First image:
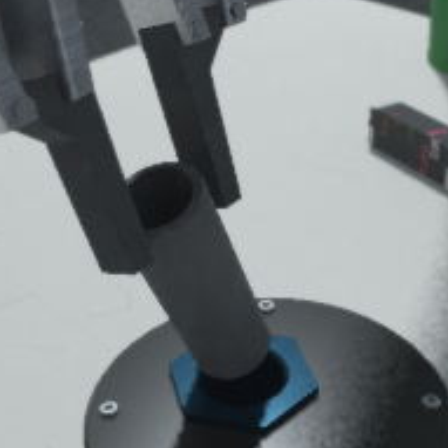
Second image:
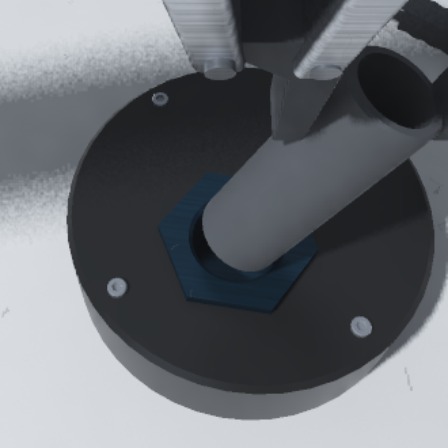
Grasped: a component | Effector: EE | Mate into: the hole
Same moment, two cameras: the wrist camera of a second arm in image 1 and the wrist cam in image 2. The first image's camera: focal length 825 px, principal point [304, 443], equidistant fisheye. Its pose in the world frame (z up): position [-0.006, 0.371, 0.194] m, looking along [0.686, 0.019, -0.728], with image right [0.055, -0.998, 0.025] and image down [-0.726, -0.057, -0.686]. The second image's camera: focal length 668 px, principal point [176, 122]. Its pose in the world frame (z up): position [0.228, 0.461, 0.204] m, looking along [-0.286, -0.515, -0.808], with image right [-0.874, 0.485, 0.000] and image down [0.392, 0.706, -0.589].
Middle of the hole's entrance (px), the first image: [242, 374]
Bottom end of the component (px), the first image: [231, 343]
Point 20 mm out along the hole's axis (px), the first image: [240, 320]
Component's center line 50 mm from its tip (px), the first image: [176, 237]
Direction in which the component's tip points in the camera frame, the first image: [0.19, 0.40, 0.90]
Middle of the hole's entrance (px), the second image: [237, 236]
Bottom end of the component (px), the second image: [241, 230]
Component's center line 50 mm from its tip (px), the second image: [351, 130]
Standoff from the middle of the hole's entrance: 10 mm
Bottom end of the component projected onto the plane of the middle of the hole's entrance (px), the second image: [238, 247]
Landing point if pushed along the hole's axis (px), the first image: [232, 370]
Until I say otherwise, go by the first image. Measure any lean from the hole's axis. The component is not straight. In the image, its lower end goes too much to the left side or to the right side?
right
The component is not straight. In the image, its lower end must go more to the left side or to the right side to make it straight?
left
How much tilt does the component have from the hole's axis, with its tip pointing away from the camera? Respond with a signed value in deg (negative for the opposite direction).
19
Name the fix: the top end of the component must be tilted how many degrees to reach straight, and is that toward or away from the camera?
19 degrees away from the camera
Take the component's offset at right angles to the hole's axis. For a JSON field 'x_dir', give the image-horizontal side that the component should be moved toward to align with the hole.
right
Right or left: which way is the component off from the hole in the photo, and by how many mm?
Left, 3 mm
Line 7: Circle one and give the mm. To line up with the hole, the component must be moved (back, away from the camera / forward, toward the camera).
Forward, toward the camera, 2 mm
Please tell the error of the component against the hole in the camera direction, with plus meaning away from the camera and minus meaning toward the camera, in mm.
+2 mm
